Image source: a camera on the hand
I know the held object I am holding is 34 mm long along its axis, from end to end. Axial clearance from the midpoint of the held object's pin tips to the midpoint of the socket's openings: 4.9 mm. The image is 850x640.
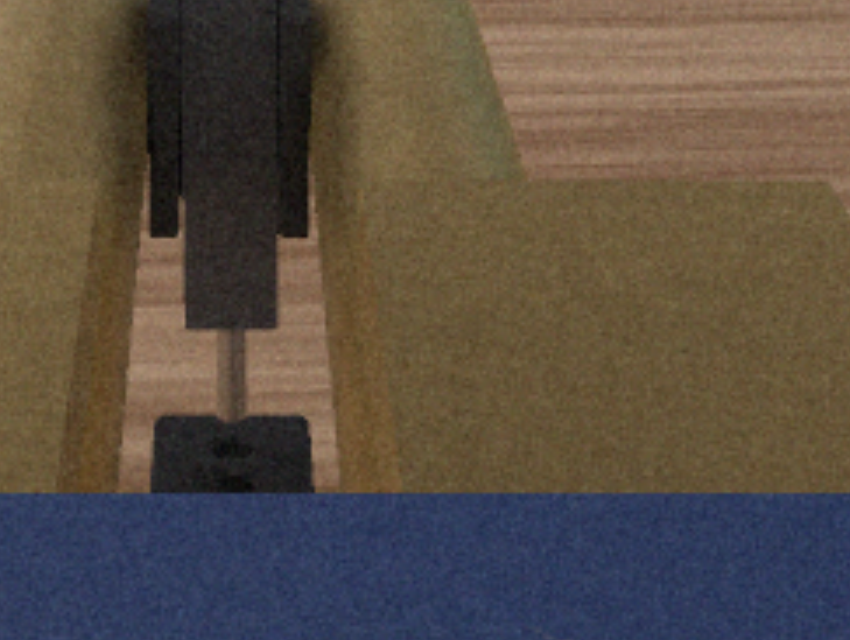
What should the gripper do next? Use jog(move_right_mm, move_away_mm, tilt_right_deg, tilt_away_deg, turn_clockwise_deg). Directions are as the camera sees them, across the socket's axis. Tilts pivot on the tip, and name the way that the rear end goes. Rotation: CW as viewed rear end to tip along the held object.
jog(0.0, 0.0, 1, 0, 0)
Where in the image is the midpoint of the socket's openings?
(232, 464)
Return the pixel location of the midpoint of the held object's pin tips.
(232, 398)
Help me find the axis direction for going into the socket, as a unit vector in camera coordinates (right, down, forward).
[0.00, 0.97, 0.26]
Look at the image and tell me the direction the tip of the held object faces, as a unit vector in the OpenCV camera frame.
[0.01, 0.97, 0.26]
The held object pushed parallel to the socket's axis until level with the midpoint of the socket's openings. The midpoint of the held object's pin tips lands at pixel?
(232, 464)
